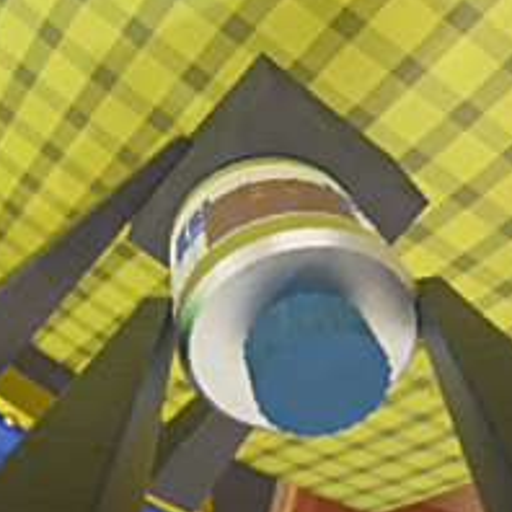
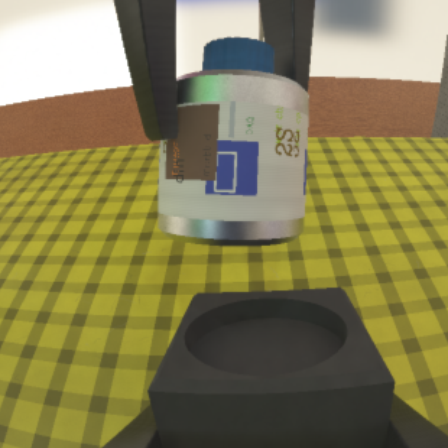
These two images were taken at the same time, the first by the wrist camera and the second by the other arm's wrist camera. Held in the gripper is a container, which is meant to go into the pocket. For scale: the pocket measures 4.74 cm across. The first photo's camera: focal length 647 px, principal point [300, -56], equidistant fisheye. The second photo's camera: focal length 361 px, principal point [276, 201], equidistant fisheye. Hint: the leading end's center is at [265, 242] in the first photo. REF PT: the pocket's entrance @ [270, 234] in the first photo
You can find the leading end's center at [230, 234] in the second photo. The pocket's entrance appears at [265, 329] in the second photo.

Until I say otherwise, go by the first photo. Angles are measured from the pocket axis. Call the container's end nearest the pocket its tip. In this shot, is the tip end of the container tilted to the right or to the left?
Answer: It's tilted to the left.
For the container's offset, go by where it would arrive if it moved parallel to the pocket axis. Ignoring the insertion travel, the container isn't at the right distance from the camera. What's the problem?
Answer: It's too close to the camera.
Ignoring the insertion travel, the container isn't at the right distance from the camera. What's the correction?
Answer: Move it farther from the camera.
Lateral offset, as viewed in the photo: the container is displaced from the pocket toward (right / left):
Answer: Left
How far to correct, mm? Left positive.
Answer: -1.5 mm
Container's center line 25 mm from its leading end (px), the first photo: [286, 296]
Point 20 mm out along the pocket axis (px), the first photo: [275, 268]
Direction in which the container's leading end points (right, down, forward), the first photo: [-0.21, 0.02, 0.98]
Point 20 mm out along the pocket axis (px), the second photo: [262, 264]
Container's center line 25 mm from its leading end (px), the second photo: [233, 146]
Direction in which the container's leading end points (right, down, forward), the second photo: [-0.04, 1.00, 0.06]
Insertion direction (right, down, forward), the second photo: [0.04, 0.99, 0.13]
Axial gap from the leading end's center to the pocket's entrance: 27.5 mm
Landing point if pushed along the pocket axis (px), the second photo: [236, 320]
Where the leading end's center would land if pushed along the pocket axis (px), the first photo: [259, 198]
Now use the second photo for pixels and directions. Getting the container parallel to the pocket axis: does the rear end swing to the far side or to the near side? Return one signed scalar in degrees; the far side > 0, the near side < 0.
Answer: -4
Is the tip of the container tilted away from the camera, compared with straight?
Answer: No
